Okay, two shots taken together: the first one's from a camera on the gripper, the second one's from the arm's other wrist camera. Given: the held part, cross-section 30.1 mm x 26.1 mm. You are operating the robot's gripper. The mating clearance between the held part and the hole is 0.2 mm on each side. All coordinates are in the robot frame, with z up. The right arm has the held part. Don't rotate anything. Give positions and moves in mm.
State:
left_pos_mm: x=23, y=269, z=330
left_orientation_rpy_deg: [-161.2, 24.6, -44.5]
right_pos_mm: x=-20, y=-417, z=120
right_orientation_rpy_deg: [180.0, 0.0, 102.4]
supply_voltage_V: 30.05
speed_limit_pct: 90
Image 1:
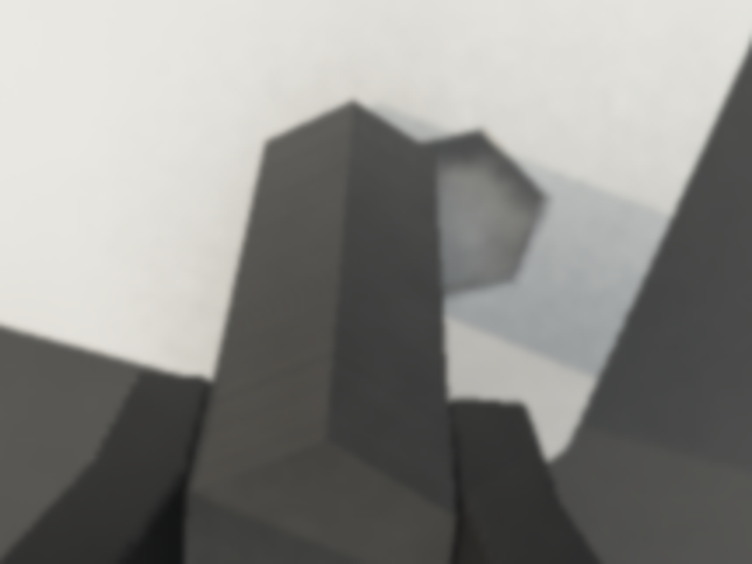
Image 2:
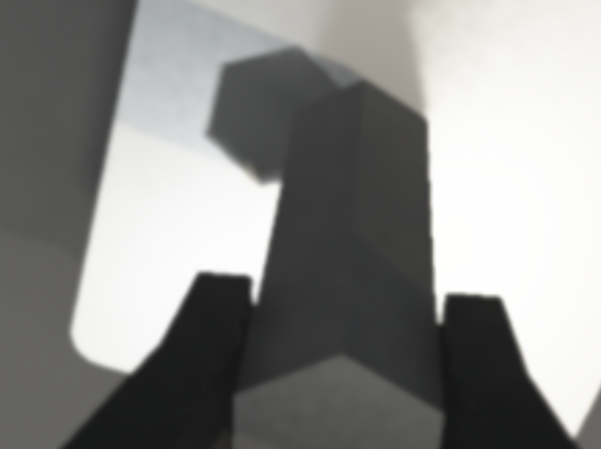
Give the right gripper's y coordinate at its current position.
-417 mm
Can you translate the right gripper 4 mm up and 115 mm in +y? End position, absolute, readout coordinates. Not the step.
x=-20, y=-302, z=124
